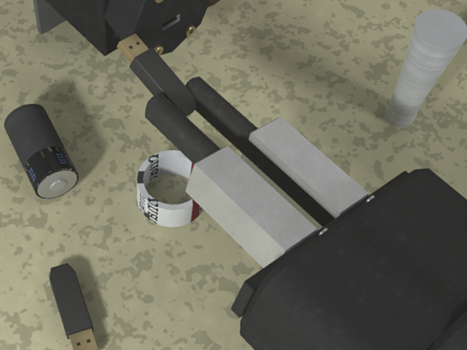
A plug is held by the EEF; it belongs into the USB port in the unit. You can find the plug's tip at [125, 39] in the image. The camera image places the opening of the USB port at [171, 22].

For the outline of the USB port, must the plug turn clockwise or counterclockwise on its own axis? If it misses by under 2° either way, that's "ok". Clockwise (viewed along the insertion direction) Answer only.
Counterclockwise

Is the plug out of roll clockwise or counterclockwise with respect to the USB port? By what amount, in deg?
Clockwise, 12.5°

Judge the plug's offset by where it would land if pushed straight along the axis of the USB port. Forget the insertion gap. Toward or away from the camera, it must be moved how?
Away from the camera

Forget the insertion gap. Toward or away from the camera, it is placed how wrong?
Too much toward the camera

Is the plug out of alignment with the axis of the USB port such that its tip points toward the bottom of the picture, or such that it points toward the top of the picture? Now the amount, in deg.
Up, 7.4°

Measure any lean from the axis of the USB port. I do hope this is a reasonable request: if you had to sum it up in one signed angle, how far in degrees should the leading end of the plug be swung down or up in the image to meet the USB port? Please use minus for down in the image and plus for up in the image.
-7.4°

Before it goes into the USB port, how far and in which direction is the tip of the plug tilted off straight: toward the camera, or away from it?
15.6° toward the camera

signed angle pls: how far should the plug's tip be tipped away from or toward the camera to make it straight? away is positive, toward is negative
+15.6°
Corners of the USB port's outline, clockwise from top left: [162, 24], [179, 13], [179, 20], [162, 31]
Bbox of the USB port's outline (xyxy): [162, 13, 179, 31]
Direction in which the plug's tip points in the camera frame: [-0.64, -0.77, 0.09]
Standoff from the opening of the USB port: 2.8 mm
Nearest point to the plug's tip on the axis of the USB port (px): [174, 25]
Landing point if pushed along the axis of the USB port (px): [122, 36]
